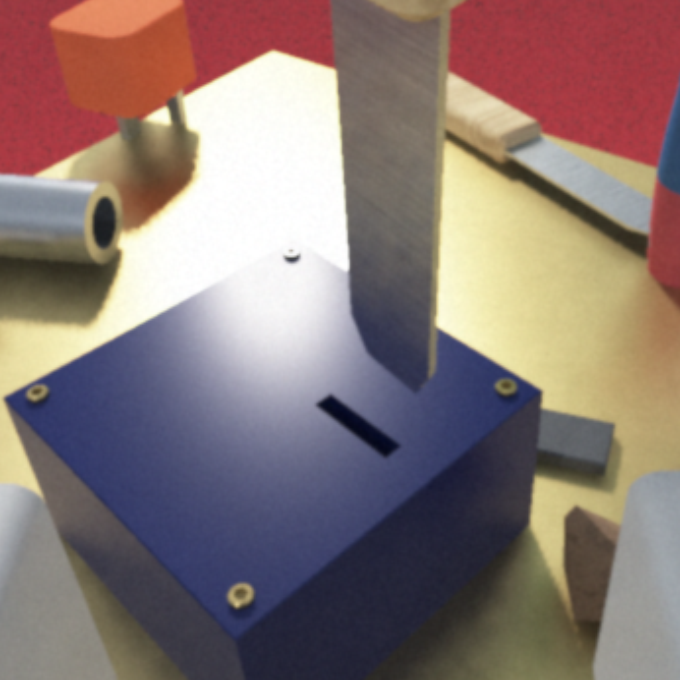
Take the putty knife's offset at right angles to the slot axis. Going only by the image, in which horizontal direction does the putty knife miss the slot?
Rightward
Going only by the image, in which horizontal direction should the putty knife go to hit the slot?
Leftward
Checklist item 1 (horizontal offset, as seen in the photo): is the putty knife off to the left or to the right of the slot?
Right
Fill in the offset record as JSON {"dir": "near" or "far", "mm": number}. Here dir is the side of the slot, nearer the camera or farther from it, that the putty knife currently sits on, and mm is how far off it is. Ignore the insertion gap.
{"dir": "near", "mm": 17.3}
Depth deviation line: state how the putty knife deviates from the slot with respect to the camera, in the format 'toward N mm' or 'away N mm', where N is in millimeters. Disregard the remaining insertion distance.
toward 17.3 mm
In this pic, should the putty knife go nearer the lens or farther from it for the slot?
Farther
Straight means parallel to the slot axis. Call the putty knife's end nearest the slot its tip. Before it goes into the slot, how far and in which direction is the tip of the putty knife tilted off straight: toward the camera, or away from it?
10° away from the camera
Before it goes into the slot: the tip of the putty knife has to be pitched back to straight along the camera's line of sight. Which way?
Toward the lens
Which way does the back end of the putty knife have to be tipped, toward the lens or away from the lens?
Away from the lens
